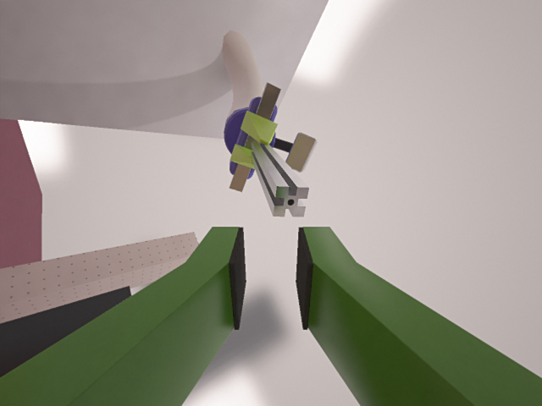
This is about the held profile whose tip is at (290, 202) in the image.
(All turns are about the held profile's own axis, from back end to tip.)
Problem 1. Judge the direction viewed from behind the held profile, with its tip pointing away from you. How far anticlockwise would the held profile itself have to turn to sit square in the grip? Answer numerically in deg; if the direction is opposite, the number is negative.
16.6
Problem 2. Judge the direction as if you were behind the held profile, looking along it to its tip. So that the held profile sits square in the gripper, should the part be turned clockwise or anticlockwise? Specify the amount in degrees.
Anticlockwise, 16.6°
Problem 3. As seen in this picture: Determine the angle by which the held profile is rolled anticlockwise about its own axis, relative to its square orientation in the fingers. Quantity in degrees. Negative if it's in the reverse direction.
16.6
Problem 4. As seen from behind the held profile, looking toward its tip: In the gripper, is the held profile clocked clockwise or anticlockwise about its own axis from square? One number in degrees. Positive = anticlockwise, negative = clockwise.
-16.6
